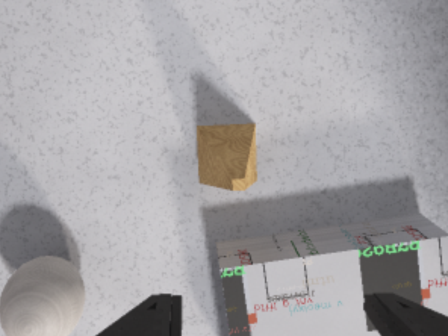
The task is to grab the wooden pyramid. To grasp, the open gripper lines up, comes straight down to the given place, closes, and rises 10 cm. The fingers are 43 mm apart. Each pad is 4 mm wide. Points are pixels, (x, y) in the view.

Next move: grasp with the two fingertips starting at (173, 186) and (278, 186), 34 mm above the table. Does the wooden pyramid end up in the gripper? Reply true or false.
true
